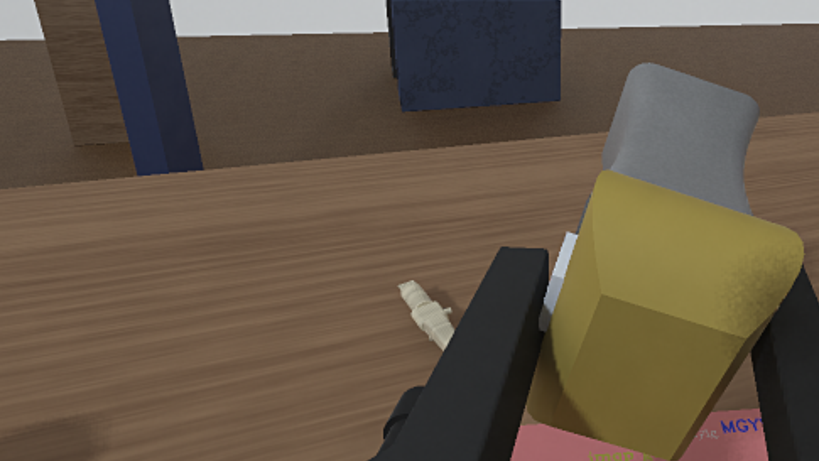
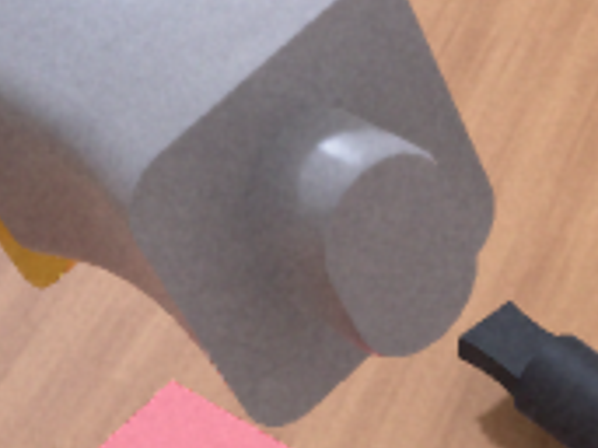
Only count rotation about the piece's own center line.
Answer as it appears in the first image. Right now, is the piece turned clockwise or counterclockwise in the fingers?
clockwise
